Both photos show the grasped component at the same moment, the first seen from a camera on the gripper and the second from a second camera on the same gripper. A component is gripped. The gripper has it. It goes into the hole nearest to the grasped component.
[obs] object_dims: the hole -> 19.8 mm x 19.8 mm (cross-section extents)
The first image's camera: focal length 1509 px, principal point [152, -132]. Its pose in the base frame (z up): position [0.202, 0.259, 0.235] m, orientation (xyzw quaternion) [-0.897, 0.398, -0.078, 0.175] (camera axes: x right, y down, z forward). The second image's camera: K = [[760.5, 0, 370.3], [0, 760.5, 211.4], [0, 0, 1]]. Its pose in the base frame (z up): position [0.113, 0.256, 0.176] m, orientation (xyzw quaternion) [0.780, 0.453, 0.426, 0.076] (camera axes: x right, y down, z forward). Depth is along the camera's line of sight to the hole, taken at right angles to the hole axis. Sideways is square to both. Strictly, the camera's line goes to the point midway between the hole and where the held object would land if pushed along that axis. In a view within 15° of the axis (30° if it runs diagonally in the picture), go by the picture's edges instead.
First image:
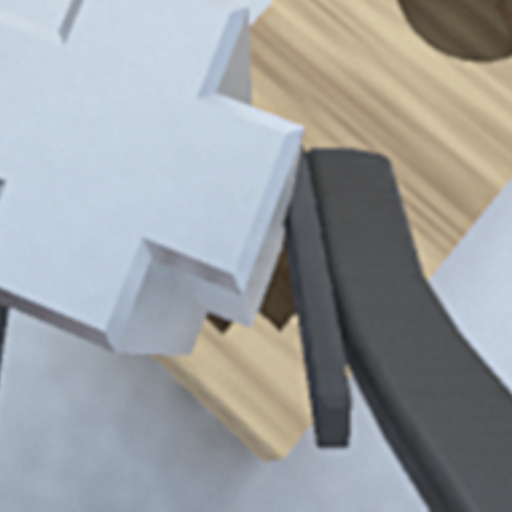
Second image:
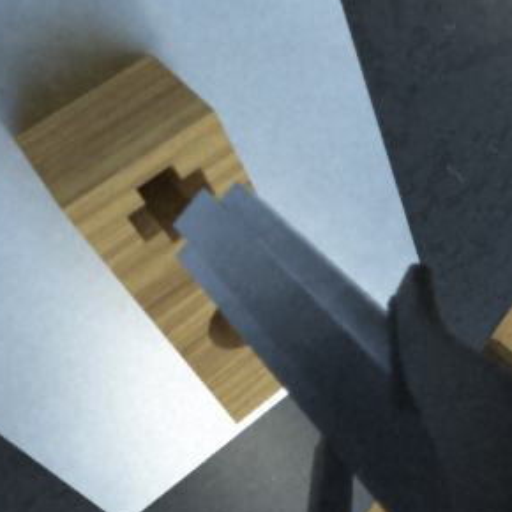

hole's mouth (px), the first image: [245, 249]
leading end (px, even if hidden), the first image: [184, 255]
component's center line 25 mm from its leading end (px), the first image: [172, 238]
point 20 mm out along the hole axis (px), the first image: [255, 224]
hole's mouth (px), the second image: [172, 205]
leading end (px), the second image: [219, 226]
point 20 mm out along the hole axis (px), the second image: [213, 251]
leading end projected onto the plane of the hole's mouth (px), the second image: [169, 171]
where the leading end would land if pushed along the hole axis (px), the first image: [181, 281]

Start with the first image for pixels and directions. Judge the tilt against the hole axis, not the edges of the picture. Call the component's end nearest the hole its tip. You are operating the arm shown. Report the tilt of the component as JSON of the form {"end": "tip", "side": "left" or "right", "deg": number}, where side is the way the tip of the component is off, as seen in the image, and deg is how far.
{"end": "tip", "side": "right", "deg": 4}

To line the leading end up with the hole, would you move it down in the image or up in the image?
up

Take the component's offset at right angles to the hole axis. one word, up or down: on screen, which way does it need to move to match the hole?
up

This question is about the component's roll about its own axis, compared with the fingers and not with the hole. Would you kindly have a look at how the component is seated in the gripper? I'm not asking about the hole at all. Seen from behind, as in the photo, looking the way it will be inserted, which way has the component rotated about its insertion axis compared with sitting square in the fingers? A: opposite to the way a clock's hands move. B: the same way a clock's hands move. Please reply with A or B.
B

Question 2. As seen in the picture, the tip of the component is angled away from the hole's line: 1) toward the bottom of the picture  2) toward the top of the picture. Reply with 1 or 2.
2

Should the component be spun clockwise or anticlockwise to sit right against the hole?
clockwise

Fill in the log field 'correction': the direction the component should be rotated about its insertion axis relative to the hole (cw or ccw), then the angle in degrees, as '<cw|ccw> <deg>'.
cw 20
